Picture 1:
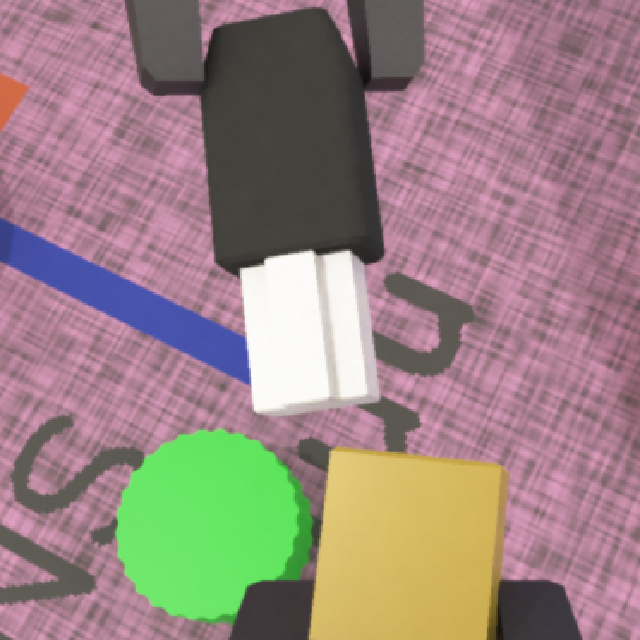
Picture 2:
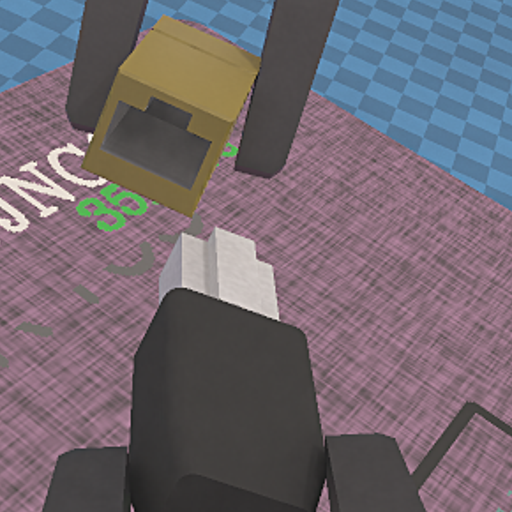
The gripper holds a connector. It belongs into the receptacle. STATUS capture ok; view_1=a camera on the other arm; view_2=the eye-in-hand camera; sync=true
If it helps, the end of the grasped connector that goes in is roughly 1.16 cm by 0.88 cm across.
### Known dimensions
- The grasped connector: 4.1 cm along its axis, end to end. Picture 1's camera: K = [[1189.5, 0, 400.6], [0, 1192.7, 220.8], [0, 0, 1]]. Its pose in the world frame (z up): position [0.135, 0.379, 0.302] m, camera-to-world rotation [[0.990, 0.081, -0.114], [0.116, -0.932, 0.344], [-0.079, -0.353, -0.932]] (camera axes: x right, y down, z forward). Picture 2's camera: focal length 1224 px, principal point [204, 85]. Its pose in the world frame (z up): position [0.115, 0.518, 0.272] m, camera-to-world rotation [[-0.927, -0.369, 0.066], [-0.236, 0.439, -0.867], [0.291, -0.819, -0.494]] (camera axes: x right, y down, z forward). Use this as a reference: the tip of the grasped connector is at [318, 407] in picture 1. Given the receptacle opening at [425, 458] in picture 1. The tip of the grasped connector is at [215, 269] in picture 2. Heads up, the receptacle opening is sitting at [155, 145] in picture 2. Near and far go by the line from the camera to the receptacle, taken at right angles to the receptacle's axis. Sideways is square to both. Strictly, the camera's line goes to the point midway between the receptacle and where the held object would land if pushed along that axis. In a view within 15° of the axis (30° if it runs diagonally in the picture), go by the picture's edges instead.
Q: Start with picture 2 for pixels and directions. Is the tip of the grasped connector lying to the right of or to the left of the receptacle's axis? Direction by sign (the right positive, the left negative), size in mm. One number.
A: 13.0

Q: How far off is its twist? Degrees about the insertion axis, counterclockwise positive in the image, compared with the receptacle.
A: -2

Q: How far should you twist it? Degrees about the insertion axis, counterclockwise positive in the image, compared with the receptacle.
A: +2

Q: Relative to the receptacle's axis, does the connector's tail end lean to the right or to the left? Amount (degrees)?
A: 13 deg right

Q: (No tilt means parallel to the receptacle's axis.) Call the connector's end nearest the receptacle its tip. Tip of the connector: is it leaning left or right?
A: Left.

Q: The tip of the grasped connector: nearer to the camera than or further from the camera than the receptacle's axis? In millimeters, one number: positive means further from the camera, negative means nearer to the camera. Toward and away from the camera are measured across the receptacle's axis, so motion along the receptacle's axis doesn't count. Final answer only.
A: 8.9
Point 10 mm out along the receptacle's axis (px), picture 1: [436, 349]
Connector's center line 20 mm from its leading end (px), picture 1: [297, 217]
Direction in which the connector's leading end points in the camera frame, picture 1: [0.13, 0.96, -0.25]
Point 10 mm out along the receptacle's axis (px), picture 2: [134, 179]
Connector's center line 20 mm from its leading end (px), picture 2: [221, 376]
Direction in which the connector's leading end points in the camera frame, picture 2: [-0.02, -0.41, 0.91]
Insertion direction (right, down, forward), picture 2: [0.20, -0.33, 0.92]
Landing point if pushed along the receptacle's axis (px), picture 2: [222, 253]
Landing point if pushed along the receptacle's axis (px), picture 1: [313, 449]

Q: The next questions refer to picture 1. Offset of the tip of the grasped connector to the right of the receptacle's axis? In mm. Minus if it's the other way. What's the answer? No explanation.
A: -10.7

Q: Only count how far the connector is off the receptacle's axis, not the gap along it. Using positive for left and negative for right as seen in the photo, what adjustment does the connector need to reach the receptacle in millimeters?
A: -10.7 mm
